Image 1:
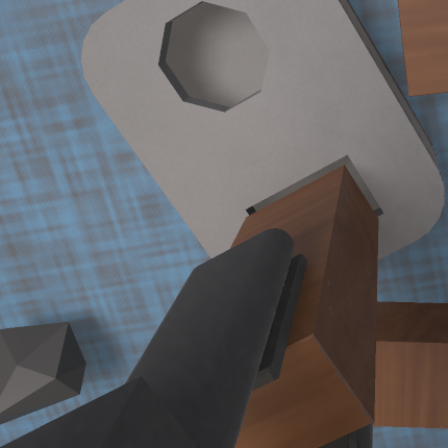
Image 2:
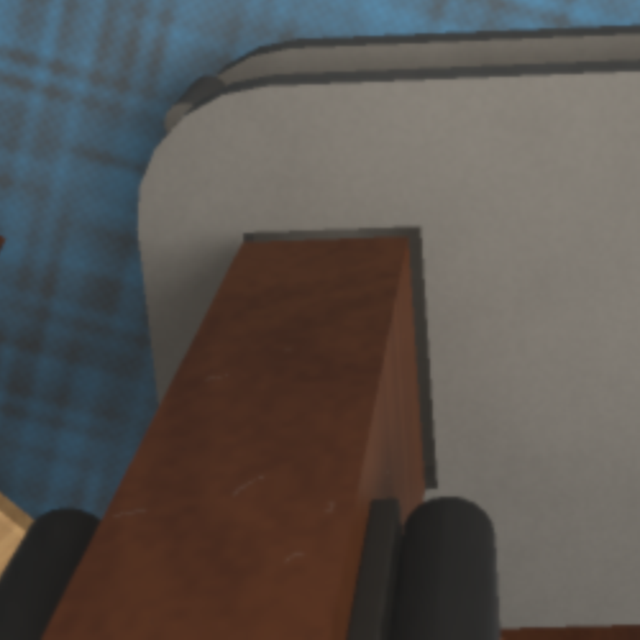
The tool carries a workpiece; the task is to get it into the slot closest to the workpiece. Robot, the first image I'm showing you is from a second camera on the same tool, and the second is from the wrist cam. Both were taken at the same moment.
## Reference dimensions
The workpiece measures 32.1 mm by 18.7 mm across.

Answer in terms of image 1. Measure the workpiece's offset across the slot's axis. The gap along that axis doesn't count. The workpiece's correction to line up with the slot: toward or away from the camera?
Toward
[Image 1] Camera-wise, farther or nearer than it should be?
Farther
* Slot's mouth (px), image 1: [314, 211]
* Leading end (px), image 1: [312, 217]
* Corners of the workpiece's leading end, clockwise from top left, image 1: [246, 216], [344, 163], [378, 218], [281, 268]
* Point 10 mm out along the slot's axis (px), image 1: [309, 229]
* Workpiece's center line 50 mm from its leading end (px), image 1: [276, 349]
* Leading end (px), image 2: [336, 367]
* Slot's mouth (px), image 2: [342, 364]
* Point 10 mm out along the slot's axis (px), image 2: [330, 409]
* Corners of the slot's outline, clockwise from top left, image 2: [242, 232], [420, 226], [437, 489], [268, 494]
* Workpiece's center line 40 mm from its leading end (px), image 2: [273, 603]
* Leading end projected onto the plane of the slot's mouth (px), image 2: [338, 358]
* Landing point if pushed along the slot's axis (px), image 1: [313, 213]
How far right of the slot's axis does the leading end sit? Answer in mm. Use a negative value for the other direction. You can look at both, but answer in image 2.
-0.6
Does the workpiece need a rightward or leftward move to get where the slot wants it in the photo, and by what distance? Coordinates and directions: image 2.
Rightward, 0.6 mm
